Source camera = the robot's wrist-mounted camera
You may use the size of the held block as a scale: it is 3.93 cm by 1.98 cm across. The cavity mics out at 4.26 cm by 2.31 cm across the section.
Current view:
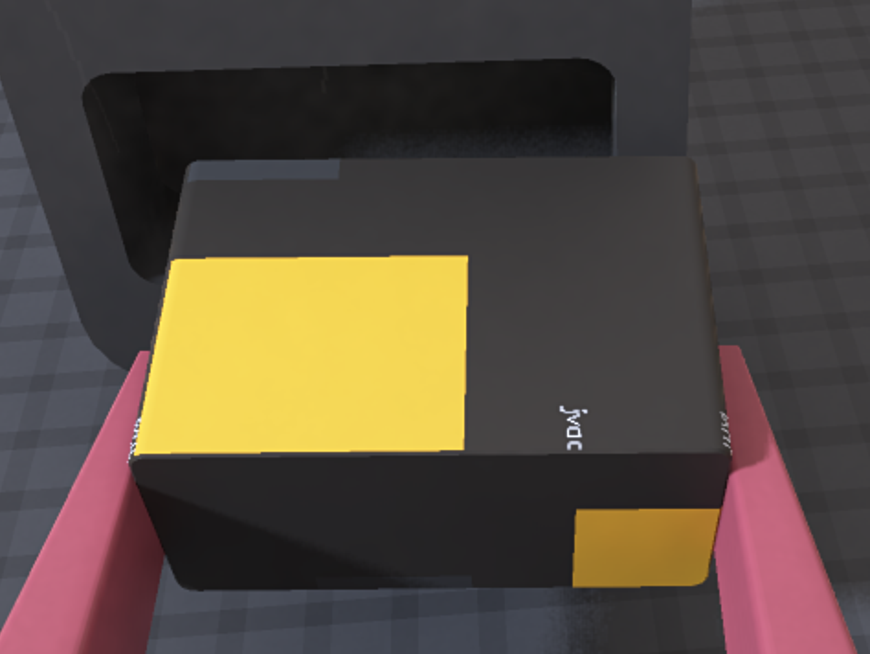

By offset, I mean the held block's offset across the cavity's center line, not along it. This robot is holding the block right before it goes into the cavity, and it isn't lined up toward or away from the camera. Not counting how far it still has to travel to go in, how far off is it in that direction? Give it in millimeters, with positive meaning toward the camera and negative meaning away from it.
-1.3 mm
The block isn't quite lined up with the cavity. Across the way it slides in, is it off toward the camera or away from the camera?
away
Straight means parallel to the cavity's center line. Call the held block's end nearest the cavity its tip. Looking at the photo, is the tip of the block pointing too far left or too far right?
It's pointing too far left.
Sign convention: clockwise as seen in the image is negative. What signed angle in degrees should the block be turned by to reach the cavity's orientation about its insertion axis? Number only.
2.4
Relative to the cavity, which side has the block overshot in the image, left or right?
Right
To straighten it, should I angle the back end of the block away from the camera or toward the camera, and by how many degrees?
Toward the camera, 9.4 degrees
